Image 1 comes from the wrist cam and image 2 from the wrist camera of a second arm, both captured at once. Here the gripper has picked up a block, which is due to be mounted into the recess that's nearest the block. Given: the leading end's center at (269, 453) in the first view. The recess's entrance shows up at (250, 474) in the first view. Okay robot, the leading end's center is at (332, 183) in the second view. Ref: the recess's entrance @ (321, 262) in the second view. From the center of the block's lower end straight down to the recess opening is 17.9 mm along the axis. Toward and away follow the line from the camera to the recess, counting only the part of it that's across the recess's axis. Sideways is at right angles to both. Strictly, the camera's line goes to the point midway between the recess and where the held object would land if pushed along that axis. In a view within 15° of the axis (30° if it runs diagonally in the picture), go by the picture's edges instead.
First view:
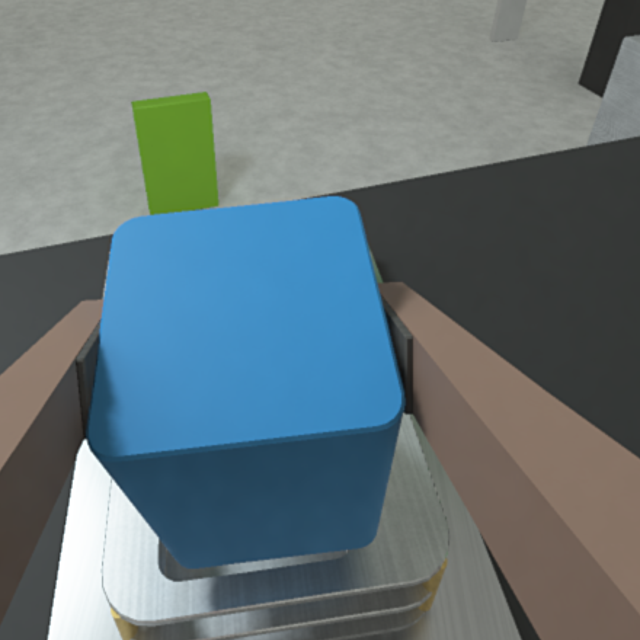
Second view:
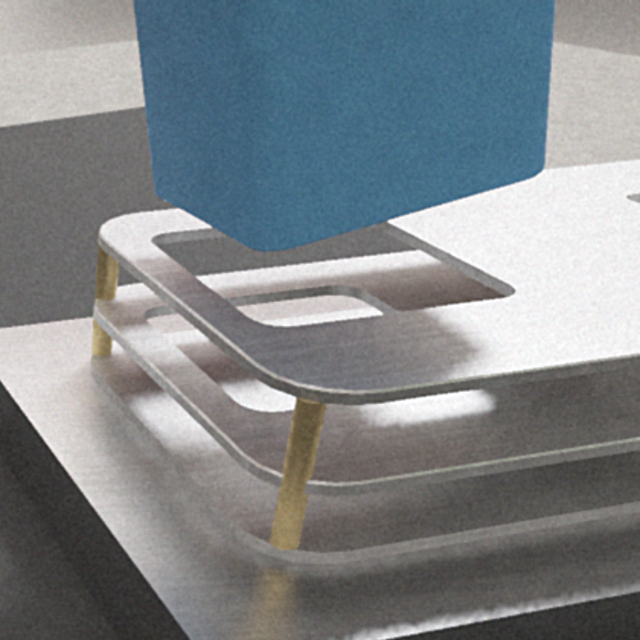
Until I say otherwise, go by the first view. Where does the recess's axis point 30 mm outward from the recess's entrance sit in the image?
(247, 416)

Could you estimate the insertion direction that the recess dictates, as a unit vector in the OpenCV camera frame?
[-0.01, 0.80, 0.60]

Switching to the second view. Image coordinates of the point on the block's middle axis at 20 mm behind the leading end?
(328, 74)

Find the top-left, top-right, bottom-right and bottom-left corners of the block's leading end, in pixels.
(150, 192), (386, 125), (554, 172), (264, 256)

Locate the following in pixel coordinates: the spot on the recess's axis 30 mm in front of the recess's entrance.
(349, 109)

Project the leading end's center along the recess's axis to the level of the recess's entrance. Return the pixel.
(315, 274)

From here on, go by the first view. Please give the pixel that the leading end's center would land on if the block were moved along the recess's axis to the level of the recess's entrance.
(270, 486)

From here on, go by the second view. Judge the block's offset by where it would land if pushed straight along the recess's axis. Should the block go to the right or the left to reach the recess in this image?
The right

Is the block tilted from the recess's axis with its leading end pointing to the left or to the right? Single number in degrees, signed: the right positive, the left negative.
11

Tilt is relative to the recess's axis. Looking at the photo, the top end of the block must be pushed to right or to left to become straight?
right

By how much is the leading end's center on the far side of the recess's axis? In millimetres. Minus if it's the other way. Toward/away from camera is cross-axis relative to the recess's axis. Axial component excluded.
-7.1

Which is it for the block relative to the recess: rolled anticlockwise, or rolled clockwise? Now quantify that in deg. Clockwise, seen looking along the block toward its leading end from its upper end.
3 degrees clockwise

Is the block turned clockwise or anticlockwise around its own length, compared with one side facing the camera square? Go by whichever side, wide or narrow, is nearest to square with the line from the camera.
Anticlockwise

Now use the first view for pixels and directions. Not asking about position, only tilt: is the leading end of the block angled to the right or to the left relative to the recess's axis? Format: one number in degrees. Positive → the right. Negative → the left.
4

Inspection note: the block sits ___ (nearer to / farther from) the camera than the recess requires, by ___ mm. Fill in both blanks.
Nearer to, 4.2 mm

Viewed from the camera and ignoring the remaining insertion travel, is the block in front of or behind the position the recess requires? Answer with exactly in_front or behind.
in_front
